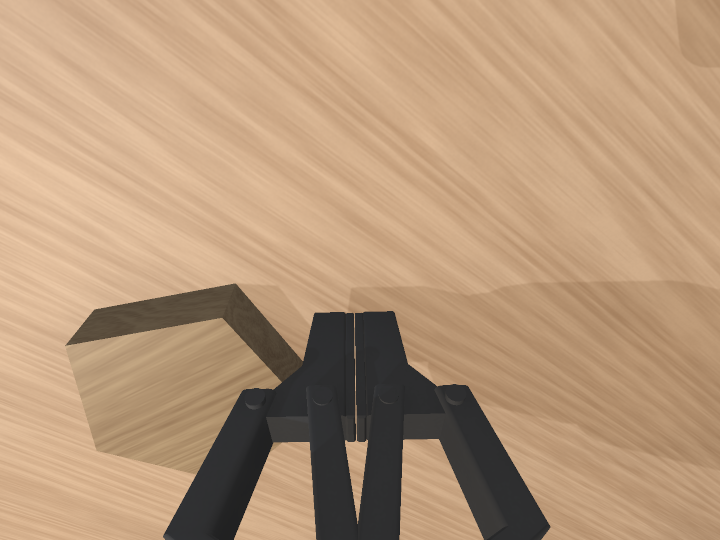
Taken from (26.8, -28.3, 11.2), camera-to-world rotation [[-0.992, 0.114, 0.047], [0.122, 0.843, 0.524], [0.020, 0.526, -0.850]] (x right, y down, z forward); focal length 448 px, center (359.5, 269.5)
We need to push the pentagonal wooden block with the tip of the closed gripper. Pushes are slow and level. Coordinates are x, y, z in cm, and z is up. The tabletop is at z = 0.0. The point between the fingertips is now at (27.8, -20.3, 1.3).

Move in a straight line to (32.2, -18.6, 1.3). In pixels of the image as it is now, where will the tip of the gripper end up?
(219, 384)

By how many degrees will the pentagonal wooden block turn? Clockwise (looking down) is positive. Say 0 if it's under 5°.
0
